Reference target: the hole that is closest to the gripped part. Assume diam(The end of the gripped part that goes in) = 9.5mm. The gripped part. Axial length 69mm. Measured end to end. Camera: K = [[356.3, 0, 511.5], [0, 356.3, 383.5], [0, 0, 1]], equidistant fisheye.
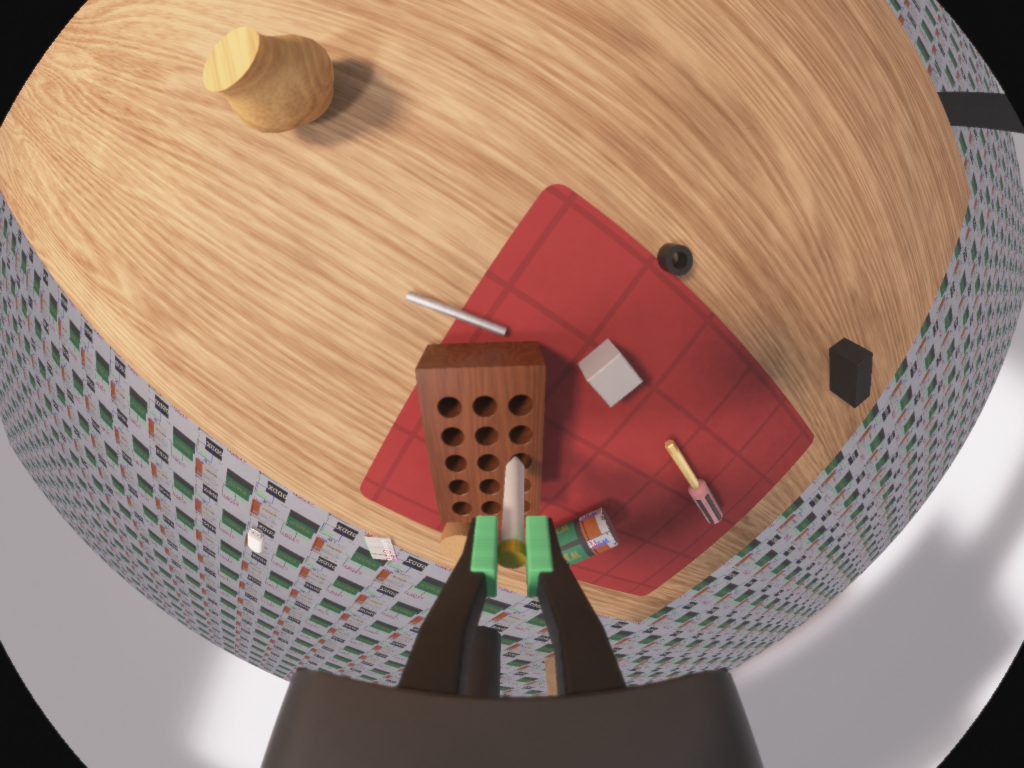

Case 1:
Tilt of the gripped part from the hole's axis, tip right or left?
right
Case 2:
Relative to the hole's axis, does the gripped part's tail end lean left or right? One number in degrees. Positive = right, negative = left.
-4
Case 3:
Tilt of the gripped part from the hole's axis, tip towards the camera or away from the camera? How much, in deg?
2° away
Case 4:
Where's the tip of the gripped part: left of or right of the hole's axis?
left
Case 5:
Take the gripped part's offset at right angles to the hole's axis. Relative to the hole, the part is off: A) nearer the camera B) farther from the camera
A
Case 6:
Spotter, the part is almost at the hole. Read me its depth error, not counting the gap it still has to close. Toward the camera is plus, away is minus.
+5 mm
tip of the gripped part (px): (515, 458)
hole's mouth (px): (520, 462)
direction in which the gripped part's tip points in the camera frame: [0.03, -0.41, 0.91]
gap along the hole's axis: 2 mm
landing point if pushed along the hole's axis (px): (515, 455)
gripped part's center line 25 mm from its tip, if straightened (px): (518, 489)
